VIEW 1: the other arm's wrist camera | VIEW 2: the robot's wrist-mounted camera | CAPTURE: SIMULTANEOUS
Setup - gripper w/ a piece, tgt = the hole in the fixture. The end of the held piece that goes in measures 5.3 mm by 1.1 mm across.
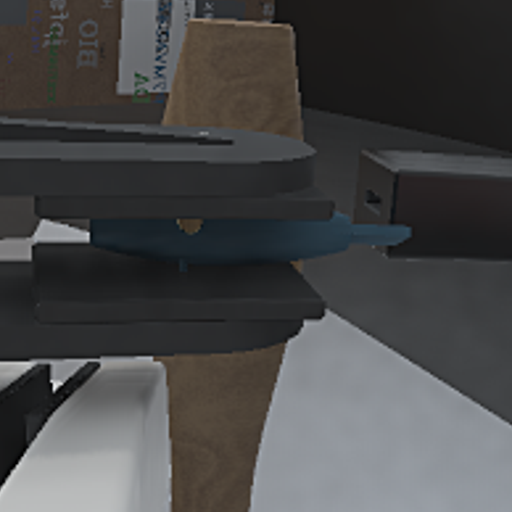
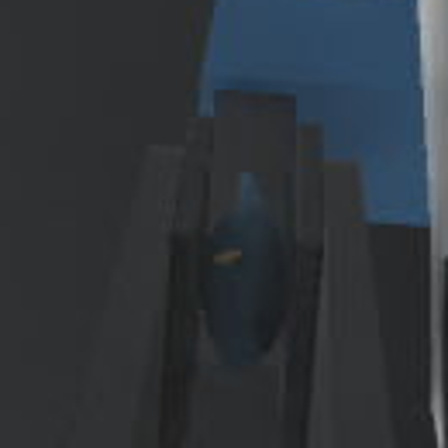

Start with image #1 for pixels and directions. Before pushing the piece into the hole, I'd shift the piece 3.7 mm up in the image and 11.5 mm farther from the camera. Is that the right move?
No. Roll the piece 24.7° clockwise, as seen from its back end. Then make that move, and guide it straight in.
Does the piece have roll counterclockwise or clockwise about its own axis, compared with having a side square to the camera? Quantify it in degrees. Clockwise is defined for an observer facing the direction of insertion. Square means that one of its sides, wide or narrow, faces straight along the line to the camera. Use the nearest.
11.7° counterclockwise
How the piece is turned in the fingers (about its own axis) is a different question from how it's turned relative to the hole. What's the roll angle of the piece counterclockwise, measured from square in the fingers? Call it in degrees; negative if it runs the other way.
24.7
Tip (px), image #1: (402, 236)
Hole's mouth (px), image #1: (372, 201)
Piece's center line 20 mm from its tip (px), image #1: (215, 229)
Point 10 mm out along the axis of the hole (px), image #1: (288, 198)
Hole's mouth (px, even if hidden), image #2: (234, 304)
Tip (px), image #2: (254, 195)
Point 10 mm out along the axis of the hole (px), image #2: (230, 349)
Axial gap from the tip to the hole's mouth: 0.2 mm
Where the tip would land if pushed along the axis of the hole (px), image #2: (255, 194)
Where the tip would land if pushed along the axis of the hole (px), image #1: (404, 236)
